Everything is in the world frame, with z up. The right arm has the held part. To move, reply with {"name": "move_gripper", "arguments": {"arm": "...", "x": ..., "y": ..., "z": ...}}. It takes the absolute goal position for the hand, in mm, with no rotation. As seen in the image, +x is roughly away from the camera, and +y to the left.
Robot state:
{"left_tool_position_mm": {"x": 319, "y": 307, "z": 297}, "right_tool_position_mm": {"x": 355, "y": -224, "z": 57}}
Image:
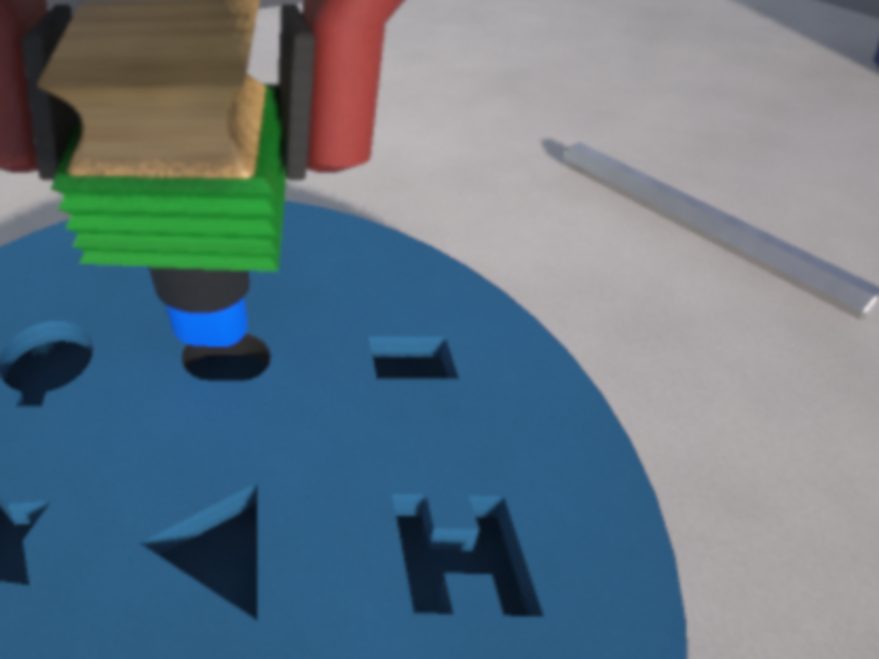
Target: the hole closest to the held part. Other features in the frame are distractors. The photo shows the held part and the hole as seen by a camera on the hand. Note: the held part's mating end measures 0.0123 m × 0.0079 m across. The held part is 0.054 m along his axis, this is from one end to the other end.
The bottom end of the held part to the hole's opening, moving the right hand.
{"name": "move_gripper", "arguments": {"arm": "right", "x": 354, "y": -226, "z": 52}}
